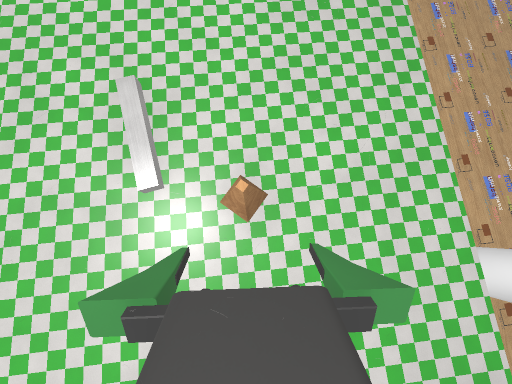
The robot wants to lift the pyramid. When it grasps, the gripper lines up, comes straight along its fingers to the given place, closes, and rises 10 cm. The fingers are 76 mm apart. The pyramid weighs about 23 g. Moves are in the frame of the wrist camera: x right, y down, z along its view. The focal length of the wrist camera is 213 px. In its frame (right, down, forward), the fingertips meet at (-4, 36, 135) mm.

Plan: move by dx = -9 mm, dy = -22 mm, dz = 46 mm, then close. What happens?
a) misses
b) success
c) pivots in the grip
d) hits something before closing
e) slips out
a

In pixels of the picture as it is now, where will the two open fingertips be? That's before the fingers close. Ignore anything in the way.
(195, 209) and (284, 207)

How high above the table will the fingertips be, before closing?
47 mm

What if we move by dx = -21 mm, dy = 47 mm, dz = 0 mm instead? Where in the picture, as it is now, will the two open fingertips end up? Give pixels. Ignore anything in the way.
(155, 325) and (275, 320)

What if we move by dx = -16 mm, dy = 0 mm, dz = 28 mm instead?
(179, 240) and (278, 237)

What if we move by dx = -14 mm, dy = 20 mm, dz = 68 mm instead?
(196, 252) and (276, 249)

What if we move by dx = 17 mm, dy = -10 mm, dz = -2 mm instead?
(216, 235) and (337, 231)

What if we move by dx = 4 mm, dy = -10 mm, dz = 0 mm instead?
(195, 234) and (314, 231)

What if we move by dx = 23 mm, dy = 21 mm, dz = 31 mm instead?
(231, 266) and (328, 263)

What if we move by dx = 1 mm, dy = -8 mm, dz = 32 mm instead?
(203, 229) and (300, 226)

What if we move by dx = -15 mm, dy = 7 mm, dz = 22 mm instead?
(178, 252) and (281, 249)
